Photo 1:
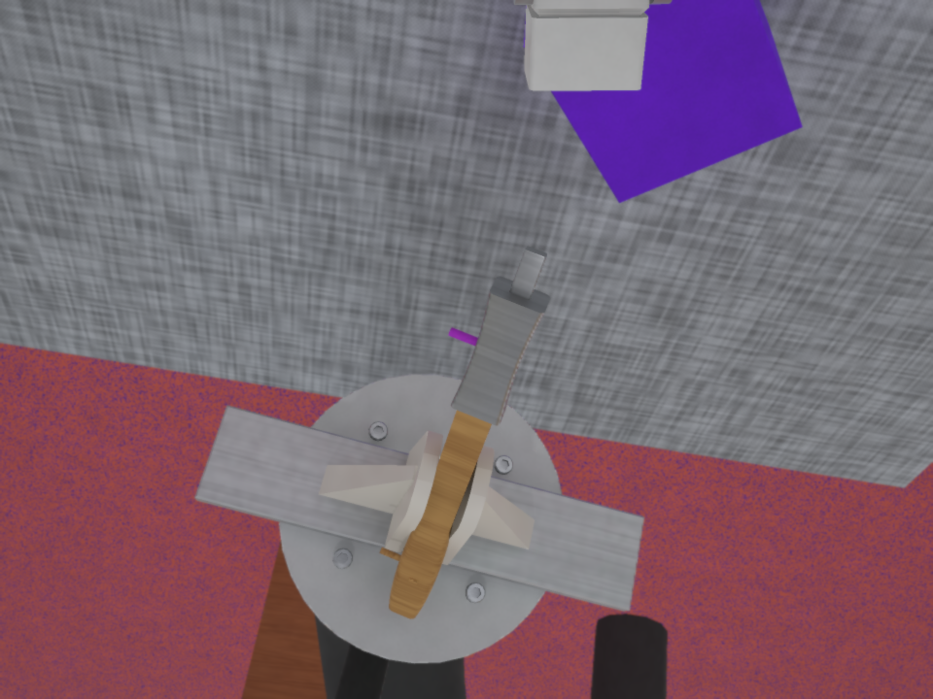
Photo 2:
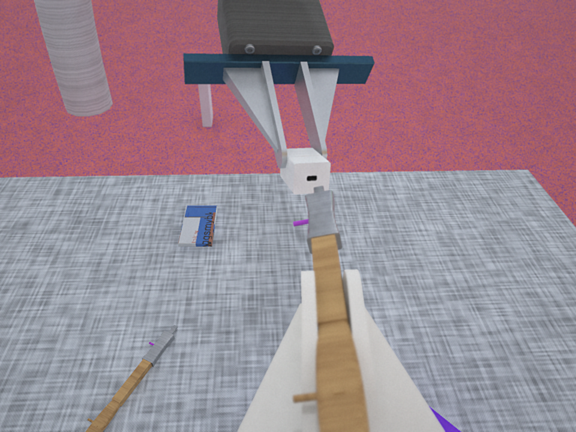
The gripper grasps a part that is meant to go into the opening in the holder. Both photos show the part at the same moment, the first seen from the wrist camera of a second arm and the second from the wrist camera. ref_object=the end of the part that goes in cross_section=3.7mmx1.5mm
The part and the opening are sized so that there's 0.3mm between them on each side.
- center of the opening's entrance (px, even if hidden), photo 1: [580, 78]
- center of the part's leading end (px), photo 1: [536, 251]
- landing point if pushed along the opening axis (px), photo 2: [299, 167]
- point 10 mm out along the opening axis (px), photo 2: [319, 186]
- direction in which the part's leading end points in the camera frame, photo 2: [0.02, -0.52, 0.86]
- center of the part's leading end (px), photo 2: [318, 188]
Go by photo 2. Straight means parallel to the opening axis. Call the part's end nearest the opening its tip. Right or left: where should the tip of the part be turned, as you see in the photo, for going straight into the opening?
left
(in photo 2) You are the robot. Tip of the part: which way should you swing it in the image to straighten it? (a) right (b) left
b
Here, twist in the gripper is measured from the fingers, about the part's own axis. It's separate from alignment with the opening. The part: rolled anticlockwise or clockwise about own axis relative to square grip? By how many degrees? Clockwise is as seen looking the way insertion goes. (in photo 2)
Can't tell exactly from this view: probably between 13° clockwise and 15° anticlockwise. A closer look or another angle would help.
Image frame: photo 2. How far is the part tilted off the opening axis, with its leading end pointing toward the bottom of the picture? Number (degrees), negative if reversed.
-7
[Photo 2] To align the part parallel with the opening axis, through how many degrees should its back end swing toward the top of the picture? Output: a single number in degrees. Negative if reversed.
7
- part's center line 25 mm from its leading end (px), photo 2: [322, 224]
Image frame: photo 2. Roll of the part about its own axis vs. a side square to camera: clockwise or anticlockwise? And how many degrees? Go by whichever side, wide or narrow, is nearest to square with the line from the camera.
Hard to tell from this view: somewhere between 16° clockwise and 13° anticlockwise. I'd look again from closer, or from another side.
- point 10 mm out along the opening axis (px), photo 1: [575, 144]
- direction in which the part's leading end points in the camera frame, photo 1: [0.25, -0.75, -0.62]
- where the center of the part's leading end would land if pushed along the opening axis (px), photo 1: [543, 87]
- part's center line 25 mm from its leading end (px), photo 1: [493, 365]
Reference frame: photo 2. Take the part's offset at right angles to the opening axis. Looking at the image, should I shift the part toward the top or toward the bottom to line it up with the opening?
Shift it toward the bottom of the image.
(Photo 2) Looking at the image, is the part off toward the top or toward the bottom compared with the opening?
It's off toward the top of the image.
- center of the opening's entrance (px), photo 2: [311, 178]
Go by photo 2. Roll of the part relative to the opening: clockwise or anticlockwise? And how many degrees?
Can't tell exactly from this view: probably between 1° clockwise and 27° anticlockwise. A closer look or another angle would help.
